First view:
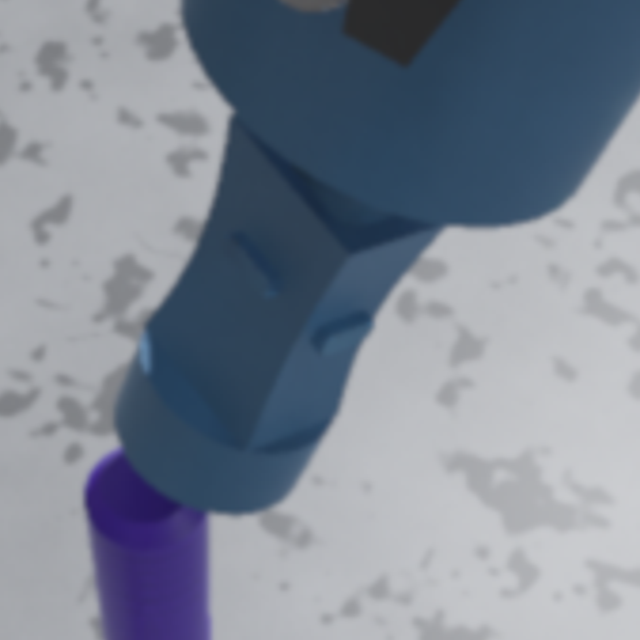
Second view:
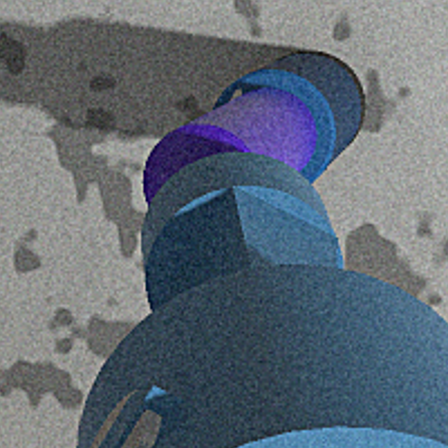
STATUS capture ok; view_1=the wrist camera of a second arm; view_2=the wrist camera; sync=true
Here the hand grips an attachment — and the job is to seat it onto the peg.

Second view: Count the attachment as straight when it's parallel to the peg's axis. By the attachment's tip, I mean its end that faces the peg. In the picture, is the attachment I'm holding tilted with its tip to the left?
Yes
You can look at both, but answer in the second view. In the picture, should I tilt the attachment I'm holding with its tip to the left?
No
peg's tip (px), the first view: (145, 484)
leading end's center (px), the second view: (235, 238)
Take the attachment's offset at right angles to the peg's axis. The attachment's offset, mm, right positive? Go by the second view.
5.0 mm
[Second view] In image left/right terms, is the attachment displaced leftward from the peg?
No
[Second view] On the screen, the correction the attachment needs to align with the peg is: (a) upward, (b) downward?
(a) upward
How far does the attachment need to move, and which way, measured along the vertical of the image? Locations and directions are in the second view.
5.0 mm toward the top
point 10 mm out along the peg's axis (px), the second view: (180, 198)
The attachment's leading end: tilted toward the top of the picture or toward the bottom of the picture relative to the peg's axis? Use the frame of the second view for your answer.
up
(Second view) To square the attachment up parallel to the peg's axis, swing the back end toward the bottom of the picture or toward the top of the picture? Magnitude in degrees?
14.4° up
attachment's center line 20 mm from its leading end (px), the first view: (279, 293)
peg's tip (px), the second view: (197, 185)
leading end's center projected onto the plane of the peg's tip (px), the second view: (242, 232)
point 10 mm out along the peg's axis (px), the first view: (141, 428)
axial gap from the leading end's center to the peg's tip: 4.6 mm
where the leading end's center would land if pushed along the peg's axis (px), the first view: (208, 463)
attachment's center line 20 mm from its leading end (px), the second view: (255, 323)
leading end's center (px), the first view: (208, 437)
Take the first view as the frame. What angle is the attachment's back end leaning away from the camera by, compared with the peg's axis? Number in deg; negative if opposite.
+7.2
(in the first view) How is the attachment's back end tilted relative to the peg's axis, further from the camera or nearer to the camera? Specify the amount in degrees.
7.2° further
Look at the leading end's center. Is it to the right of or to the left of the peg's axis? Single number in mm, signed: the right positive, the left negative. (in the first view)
+6.7
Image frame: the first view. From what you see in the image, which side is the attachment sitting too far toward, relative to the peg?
The right
